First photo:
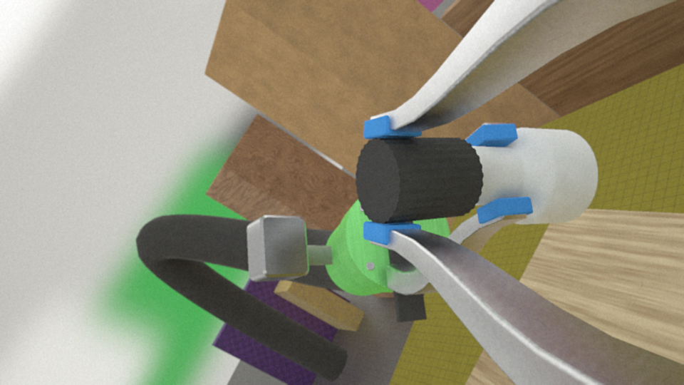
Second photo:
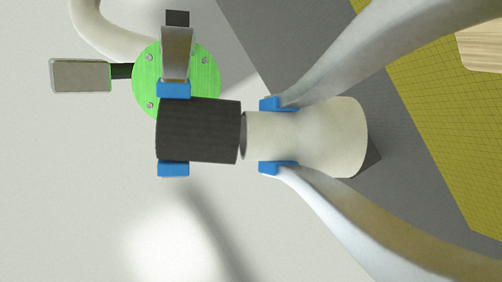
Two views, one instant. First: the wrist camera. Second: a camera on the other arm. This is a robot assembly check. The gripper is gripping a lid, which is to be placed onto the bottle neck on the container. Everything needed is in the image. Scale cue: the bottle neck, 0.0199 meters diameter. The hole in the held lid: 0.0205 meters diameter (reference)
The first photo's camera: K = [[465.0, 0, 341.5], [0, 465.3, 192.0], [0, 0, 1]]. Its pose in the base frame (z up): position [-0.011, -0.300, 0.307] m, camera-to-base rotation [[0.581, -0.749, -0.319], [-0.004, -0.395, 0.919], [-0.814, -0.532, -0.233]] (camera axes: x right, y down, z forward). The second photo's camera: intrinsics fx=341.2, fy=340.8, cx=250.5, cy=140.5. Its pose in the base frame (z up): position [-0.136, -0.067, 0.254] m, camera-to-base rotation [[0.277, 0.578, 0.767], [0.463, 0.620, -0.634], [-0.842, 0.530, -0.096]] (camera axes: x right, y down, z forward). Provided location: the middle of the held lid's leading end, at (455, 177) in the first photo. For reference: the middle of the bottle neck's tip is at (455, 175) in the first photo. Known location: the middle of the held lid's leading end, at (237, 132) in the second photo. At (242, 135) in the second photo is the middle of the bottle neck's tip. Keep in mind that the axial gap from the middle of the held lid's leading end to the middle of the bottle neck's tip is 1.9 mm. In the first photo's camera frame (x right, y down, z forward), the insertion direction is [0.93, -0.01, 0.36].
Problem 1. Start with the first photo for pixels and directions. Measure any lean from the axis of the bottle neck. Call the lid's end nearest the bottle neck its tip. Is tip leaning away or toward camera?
away
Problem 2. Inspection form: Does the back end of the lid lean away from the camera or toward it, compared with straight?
The back end leans 5.4° toward the camera.
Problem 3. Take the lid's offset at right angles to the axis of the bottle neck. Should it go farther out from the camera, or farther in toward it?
Farther out from the camera, 2 mm.
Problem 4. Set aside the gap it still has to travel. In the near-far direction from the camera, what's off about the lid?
It's too near the camera.
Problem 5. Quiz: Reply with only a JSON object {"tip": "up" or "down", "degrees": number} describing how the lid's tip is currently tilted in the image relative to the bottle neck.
{"tip": "up", "degrees": 2.7}
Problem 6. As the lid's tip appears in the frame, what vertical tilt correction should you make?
Tip tilted down
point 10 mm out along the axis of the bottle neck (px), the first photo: (429, 175)
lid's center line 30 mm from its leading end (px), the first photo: (376, 181)
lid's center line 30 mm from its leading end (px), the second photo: (161, 126)
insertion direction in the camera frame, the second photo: [0.98, 0.01, 0.20]
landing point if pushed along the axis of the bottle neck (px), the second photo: (242, 132)
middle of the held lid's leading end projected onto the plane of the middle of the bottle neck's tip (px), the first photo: (460, 177)
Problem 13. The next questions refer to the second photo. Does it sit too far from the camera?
Yes.
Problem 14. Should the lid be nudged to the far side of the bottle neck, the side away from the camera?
No
